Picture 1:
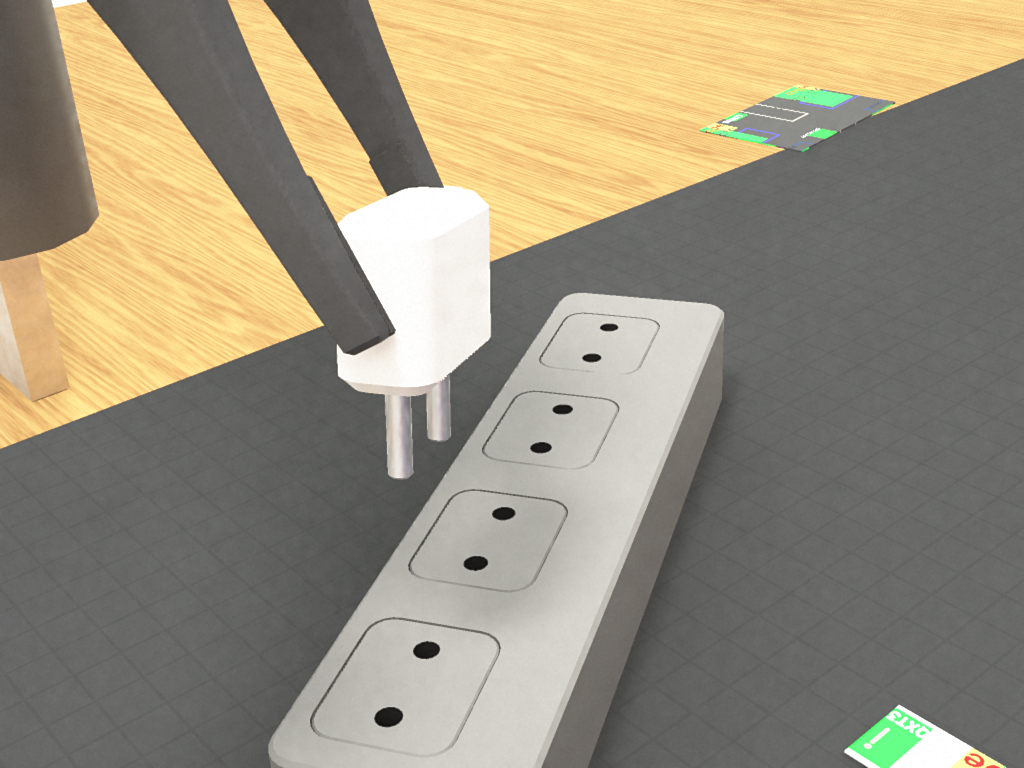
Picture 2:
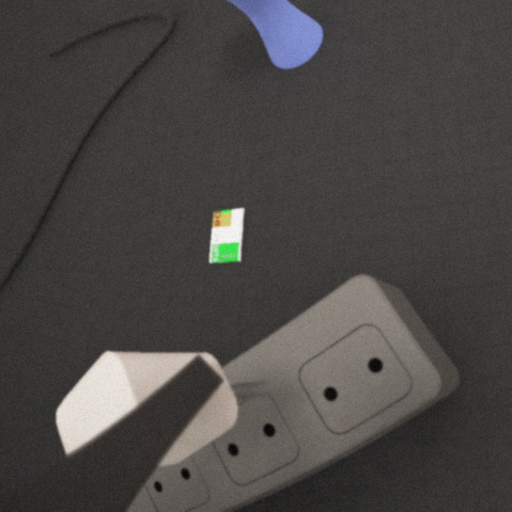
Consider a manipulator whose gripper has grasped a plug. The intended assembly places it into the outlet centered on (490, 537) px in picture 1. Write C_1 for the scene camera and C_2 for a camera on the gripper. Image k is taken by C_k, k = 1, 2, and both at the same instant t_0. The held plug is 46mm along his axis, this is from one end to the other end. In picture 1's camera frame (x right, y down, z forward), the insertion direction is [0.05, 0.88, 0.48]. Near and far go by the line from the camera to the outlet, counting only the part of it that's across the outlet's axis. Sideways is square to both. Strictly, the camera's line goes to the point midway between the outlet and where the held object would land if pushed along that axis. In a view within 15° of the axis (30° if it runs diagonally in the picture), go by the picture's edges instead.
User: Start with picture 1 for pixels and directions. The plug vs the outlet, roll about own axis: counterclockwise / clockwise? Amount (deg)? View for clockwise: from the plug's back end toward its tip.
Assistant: 1 degree counterclockwise
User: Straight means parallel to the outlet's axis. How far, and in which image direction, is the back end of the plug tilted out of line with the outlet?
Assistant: 4° to the right
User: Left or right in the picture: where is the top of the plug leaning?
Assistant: Right
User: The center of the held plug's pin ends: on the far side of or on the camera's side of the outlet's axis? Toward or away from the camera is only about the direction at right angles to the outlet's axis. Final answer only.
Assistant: Camera's side
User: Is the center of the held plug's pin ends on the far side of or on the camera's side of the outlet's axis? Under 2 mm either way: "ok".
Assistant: Camera's side
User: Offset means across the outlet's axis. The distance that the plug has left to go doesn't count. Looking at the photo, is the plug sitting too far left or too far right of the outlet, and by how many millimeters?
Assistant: Too far left, 12 mm
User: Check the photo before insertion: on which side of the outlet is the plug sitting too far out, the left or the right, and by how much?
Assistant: The left, 12 mm
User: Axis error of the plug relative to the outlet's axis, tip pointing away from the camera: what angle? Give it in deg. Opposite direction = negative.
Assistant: -10
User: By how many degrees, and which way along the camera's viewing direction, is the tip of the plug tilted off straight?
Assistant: 10° toward the camera
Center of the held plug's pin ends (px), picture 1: [420, 456]
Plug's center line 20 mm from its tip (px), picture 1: [417, 350]
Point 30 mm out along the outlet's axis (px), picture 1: [481, 418]
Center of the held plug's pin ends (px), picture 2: [244, 403]
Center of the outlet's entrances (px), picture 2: [250, 440]
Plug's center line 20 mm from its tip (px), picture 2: [184, 412]
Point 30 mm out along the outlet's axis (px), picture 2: [194, 448]
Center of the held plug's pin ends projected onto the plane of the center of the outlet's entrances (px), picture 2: [319, 397]
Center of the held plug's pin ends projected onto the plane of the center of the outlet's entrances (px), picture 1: [439, 637]
